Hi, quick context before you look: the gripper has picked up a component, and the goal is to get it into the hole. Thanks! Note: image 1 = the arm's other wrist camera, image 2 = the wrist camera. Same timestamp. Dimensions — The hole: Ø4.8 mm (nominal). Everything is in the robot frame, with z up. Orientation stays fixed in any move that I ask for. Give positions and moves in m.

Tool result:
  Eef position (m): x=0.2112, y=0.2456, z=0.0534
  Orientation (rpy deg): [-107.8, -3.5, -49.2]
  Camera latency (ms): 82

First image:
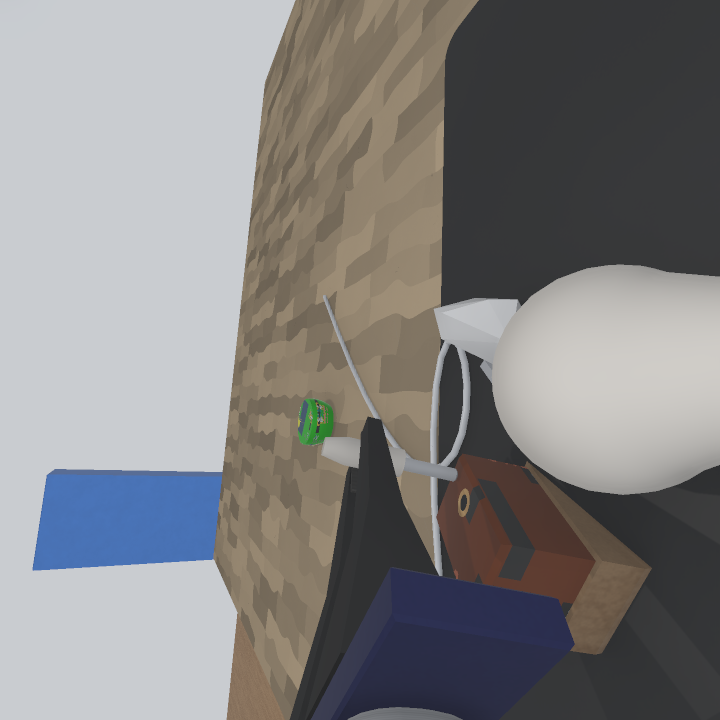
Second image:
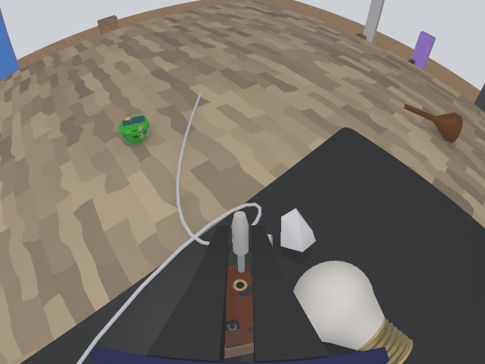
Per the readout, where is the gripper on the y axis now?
0.2456 m

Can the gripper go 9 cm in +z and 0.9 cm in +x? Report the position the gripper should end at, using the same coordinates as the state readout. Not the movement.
x=0.2202, y=0.2456, z=0.1434
